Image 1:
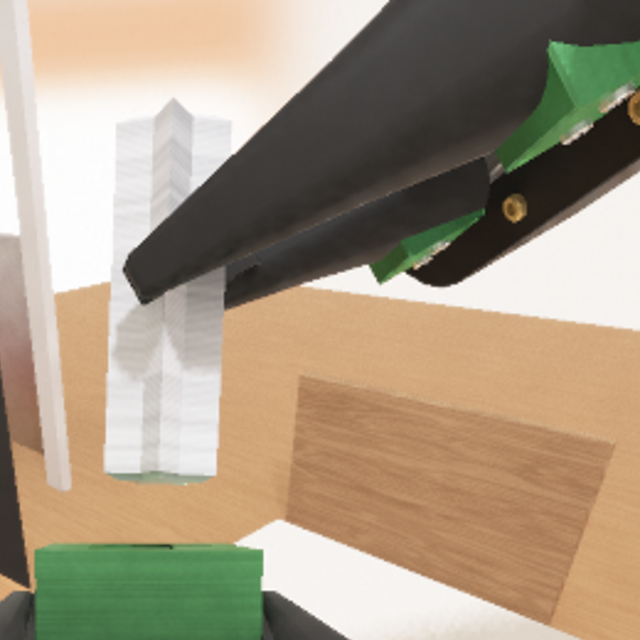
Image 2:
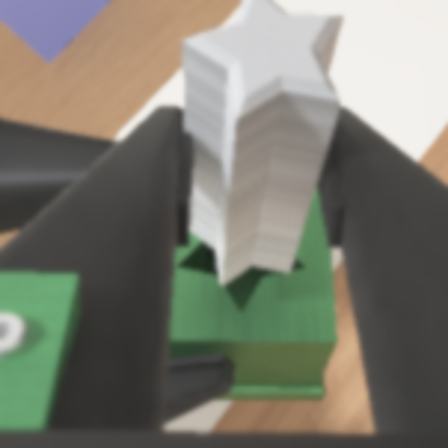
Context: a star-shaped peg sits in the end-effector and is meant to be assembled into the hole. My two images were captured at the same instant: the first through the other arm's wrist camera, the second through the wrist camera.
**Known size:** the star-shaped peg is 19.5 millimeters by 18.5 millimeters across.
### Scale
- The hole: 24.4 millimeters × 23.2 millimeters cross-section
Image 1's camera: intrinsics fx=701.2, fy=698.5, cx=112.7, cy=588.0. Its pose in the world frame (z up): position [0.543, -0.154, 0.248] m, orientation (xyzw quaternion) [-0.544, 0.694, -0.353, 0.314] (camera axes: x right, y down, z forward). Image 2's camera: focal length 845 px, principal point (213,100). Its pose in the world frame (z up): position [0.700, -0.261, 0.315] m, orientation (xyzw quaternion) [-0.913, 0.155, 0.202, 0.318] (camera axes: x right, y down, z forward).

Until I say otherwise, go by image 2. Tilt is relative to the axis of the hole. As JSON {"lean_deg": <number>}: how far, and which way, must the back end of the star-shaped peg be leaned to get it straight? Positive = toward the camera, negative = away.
{"lean_deg": -2}
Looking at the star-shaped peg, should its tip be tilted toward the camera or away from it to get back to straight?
toward
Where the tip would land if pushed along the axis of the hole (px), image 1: (159,546)
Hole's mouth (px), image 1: (144,546)
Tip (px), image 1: (159,482)
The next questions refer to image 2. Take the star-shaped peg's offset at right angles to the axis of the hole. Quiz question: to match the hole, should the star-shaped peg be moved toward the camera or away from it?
Away from it
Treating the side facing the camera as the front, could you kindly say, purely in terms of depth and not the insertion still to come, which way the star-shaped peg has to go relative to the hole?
Toward the back
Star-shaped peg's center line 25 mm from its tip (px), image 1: (165,340)
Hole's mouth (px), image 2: (240,247)
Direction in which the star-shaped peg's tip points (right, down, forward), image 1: [-0.04, 1.00, 0.08]
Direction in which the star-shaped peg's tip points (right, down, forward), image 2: [-0.02, 0.50, 0.86]
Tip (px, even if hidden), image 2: (244,237)
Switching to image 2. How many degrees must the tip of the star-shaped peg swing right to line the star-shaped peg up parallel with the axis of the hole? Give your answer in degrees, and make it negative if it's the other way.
1
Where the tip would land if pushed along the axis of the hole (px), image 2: (242,261)
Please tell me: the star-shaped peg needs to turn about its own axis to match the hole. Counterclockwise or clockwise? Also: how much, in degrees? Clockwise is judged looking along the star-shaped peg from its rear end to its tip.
24° counterclockwise
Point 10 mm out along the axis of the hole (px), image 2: (242,226)
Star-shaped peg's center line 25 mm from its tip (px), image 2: (252,177)
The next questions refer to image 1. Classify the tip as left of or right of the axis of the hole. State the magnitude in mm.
2.8 mm right
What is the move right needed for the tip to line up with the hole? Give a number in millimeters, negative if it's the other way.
-2.8
